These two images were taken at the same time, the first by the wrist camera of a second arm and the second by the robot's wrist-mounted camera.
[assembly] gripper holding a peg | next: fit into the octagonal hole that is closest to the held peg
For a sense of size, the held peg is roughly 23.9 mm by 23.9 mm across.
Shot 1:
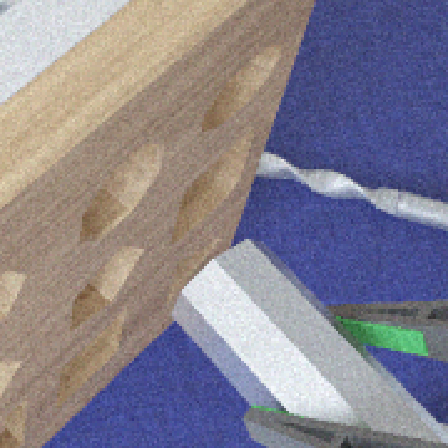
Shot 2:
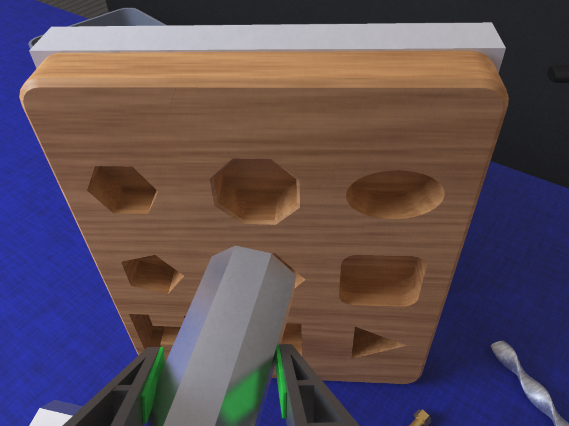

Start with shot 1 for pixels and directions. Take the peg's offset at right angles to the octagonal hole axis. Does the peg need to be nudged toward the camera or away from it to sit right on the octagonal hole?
Toward it

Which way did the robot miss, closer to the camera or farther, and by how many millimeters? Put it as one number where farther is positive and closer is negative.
+7 mm

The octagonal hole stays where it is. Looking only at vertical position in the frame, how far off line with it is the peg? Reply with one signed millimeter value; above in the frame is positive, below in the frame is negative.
-2 mm

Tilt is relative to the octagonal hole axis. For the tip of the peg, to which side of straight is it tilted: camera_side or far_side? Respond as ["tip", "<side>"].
["tip", "far_side"]

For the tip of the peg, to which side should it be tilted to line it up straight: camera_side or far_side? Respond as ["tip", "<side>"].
["tip", "camera_side"]

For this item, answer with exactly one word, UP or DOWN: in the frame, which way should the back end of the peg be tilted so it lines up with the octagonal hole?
UP
